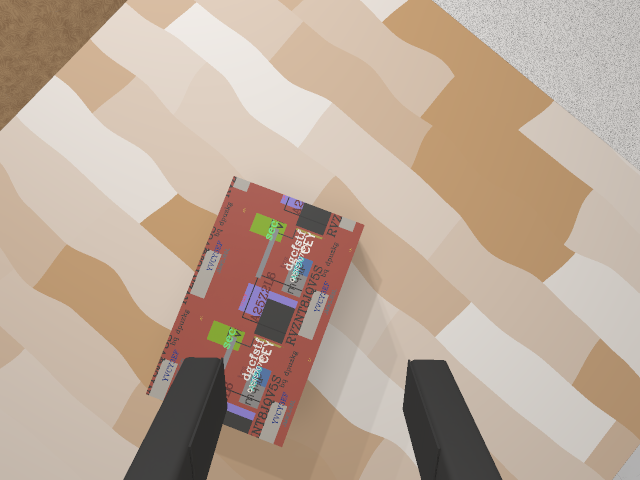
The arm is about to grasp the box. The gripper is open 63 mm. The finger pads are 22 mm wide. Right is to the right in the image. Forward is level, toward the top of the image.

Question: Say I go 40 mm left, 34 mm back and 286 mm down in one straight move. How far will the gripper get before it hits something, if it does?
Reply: About 197 mm
